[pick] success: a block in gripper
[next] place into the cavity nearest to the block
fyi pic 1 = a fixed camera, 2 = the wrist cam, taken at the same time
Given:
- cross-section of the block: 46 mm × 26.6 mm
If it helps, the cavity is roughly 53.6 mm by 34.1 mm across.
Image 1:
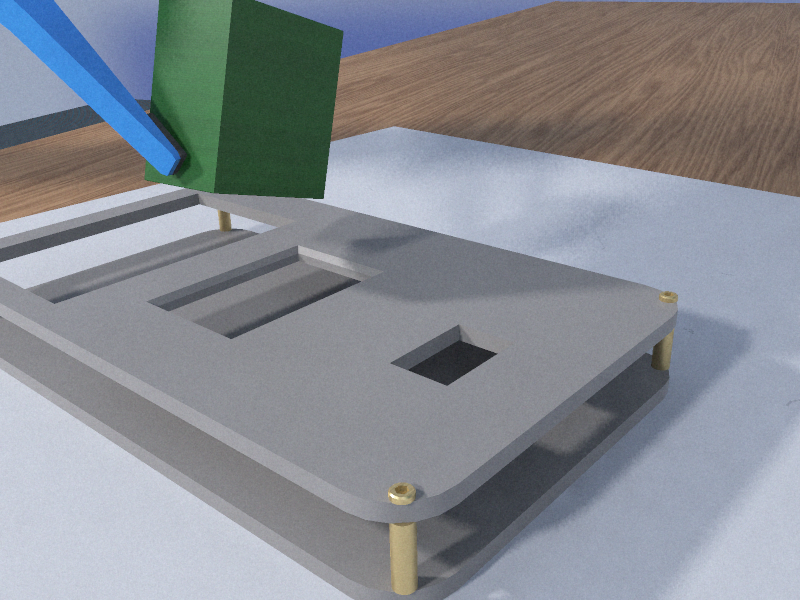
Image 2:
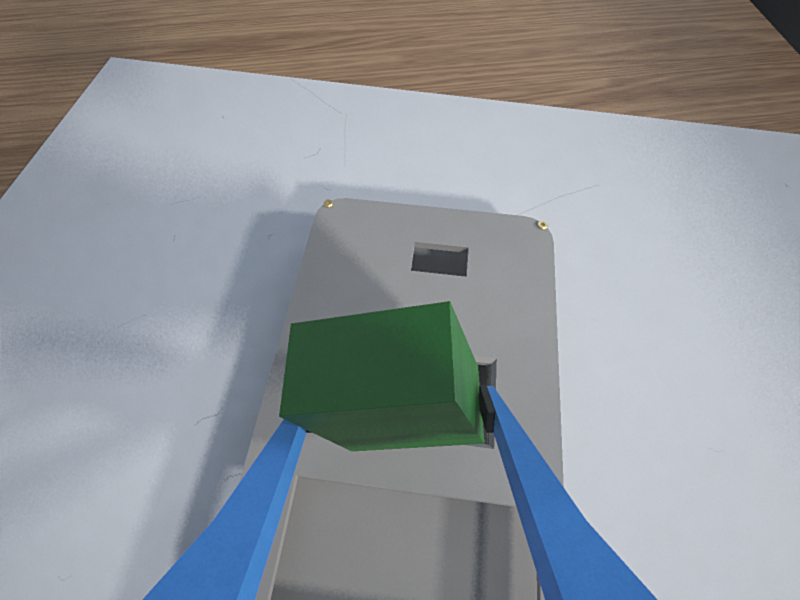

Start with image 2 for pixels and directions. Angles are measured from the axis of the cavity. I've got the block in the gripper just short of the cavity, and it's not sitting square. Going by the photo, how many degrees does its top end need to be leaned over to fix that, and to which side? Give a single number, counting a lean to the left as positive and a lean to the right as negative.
-17°
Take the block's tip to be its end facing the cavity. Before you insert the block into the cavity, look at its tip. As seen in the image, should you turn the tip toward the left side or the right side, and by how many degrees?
The left side, 17 degrees
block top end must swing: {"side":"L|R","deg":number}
{"side":"R","deg":17}
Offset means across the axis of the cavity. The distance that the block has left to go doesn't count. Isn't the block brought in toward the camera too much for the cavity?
Yes
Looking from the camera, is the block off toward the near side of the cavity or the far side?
Near side
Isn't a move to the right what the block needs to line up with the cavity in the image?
Yes
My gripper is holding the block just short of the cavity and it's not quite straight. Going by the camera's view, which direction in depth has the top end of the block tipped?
Toward the camera
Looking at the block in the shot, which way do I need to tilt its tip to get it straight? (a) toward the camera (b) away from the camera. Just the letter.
a
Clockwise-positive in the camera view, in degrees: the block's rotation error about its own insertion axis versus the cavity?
-7°
